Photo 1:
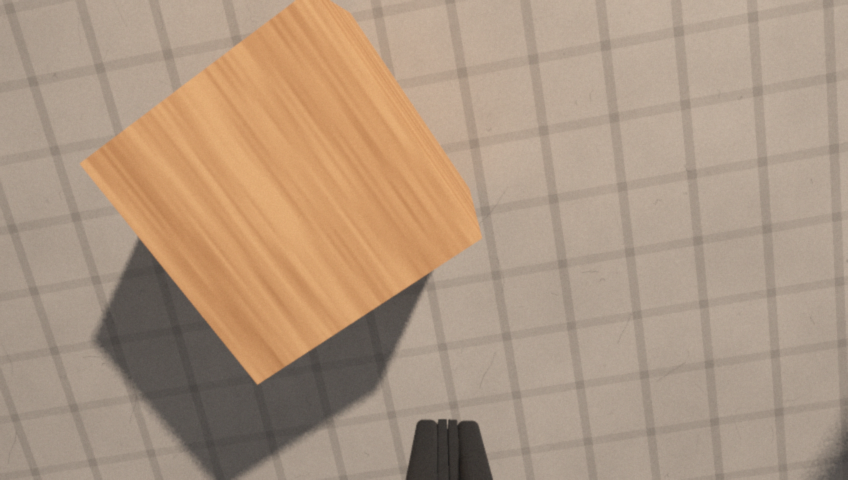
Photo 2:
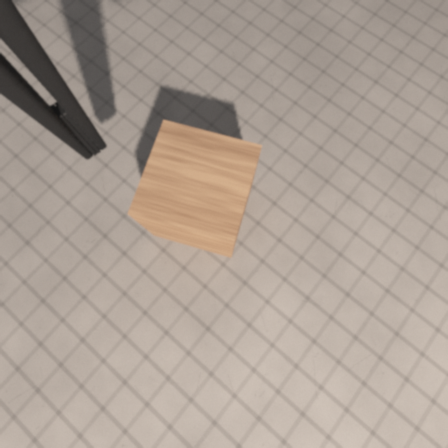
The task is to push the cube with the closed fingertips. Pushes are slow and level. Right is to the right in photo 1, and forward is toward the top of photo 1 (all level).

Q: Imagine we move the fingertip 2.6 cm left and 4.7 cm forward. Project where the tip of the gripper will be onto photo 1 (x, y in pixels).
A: [339, 255]

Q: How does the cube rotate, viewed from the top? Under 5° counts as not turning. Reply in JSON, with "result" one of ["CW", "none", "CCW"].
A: {"result": "none"}
